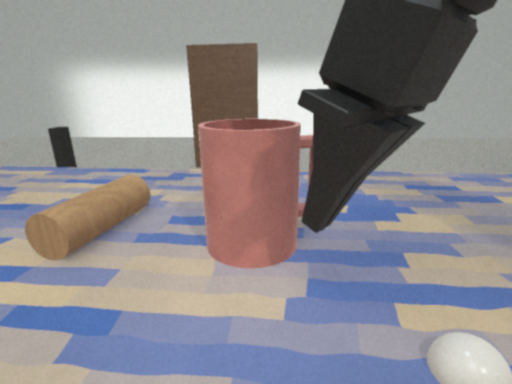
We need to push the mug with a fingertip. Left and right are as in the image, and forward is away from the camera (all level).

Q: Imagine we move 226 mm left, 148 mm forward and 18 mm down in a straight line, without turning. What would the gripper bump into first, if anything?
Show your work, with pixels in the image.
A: Path of the gripper's tip: (315, 224) to (71, 181)
Height above the table: 49 mm to 31 mm
After 45 mm, a finger hits the mug at (252, 204).
Answer: The mug
